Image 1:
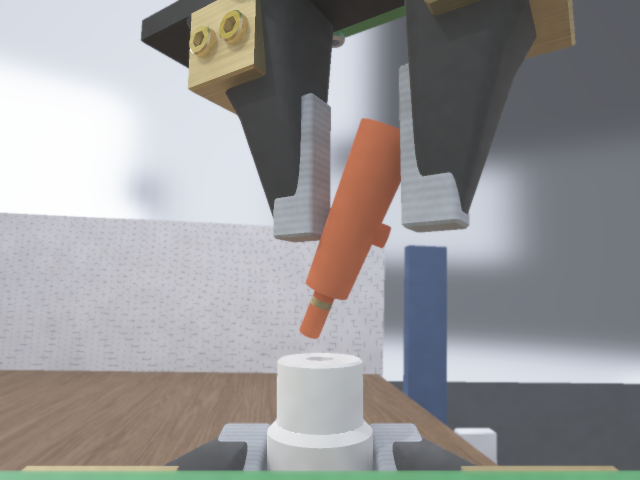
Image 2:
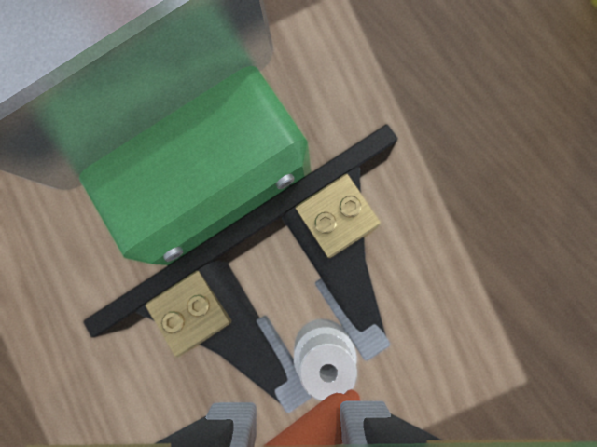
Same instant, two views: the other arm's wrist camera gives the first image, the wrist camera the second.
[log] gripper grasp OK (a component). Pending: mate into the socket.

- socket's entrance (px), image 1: [319, 358]
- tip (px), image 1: [309, 333]
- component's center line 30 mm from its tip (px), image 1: [370, 180]
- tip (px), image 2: [352, 397]
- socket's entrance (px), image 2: [328, 373]
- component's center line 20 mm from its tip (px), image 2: [319, 433]
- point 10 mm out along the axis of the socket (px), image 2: [332, 388]
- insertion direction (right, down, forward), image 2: [0.00, 0.03, 1.00]
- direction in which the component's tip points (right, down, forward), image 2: [0.44, 0.05, 0.90]
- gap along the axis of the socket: 3.5 mm
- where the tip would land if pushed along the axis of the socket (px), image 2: [350, 392]
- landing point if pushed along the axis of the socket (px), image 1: [308, 353]
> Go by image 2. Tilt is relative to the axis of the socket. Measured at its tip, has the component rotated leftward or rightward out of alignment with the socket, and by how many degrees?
Rightward, 25°
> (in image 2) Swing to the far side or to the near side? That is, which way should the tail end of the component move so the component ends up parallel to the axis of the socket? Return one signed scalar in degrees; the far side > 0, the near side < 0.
9
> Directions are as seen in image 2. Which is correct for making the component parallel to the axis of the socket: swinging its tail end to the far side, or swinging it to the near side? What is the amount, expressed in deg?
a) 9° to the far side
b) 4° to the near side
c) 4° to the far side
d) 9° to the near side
a
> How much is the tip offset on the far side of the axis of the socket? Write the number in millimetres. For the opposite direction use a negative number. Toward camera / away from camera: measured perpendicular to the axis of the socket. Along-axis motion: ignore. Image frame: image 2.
5.9
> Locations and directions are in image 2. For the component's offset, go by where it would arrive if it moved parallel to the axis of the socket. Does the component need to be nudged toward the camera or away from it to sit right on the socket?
Toward it
